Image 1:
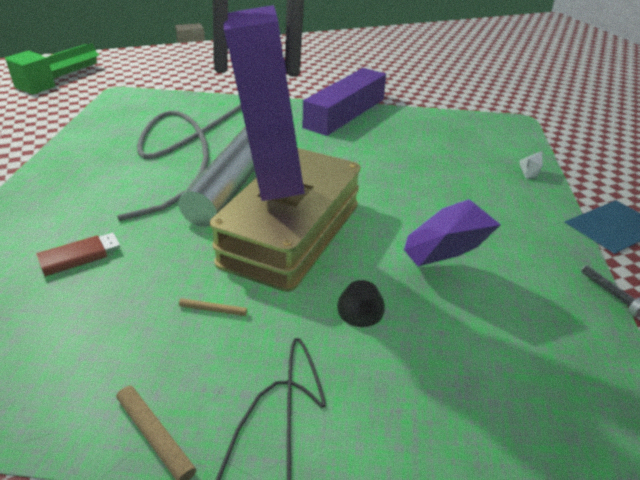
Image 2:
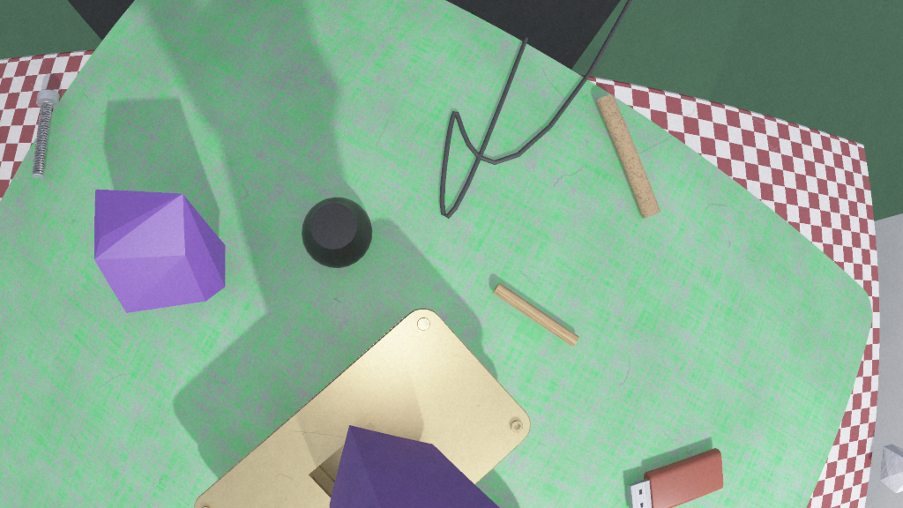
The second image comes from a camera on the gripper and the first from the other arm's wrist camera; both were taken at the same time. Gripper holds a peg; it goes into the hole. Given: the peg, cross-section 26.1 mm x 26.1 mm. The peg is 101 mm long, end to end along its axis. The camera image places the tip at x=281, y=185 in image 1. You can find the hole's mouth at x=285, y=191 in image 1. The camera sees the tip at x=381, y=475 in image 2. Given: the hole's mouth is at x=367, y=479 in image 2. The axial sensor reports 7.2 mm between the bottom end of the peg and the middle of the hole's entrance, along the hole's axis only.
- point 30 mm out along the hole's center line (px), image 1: x=285, y=148
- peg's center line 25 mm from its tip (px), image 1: x=274, y=150
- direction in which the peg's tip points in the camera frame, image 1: [0.11, 0.77, 0.63]
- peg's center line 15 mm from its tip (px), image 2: x=388, y=490
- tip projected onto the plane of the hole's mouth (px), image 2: x=381, y=469
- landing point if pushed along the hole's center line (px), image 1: x=281, y=195

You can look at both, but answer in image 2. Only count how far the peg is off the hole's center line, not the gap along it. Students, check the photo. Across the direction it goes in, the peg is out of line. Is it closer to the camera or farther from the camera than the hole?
Closer

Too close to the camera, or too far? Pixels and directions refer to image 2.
Too close.

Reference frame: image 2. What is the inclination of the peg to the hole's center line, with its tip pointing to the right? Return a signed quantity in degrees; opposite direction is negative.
-8

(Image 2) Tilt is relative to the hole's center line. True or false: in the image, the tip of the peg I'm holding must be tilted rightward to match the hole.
True

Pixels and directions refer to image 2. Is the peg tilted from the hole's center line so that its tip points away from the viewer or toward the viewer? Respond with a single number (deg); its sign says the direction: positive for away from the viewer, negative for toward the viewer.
0

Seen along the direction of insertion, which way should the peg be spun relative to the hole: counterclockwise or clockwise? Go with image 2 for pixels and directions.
It should be spun clockwise.
